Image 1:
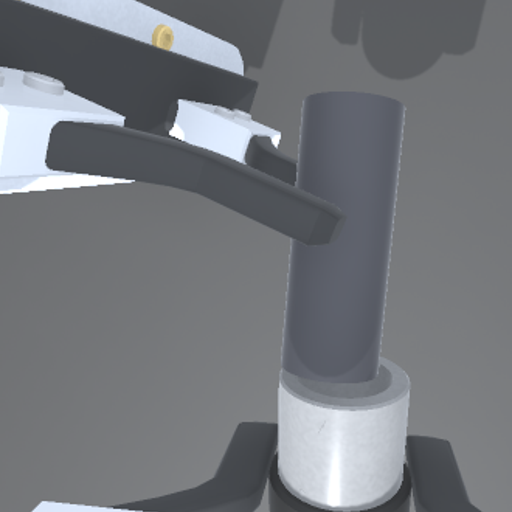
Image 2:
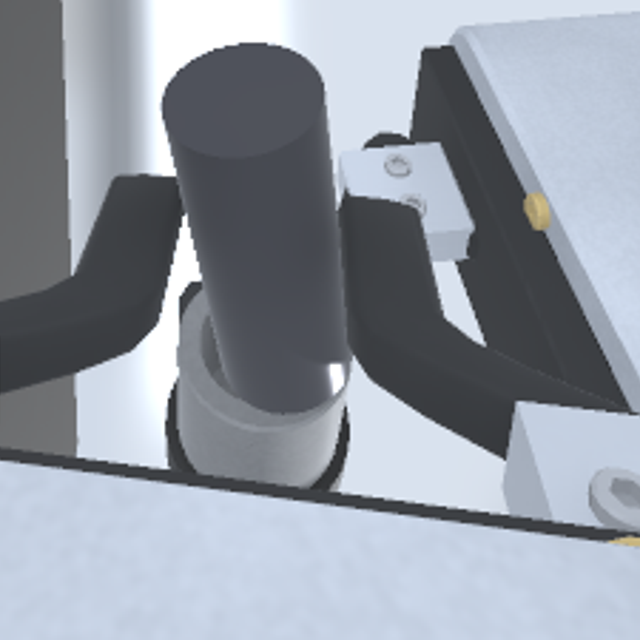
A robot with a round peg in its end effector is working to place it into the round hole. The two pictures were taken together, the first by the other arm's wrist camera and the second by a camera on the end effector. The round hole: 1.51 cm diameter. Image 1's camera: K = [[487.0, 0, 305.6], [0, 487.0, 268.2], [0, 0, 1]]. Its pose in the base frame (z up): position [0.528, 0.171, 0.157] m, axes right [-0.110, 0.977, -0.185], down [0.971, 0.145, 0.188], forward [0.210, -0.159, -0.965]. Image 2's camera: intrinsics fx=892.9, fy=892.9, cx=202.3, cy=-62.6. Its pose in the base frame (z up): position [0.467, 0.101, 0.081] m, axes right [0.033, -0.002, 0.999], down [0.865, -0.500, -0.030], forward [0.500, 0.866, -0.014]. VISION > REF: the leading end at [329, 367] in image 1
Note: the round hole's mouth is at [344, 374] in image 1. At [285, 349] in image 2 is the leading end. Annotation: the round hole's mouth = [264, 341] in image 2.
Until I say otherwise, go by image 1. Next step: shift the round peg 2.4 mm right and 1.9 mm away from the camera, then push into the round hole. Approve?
No. Tilt the round peg's tail end 3° left and 9° towards the camera, pivoting on its leading end. Then make that move, and slide it straight in.
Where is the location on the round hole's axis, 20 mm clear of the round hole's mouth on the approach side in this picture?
[349, 249]
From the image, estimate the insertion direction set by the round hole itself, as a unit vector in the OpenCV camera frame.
[-0.02, 0.97, 0.24]
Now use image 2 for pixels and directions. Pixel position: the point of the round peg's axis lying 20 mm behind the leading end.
[265, 233]
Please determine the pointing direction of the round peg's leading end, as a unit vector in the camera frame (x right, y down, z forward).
[0.15, 0.83, 0.53]
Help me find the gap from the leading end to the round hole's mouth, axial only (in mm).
2.0
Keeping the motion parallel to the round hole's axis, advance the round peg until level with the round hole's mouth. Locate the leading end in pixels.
[284, 359]
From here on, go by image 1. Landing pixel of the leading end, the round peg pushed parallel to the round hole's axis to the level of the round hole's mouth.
[328, 379]
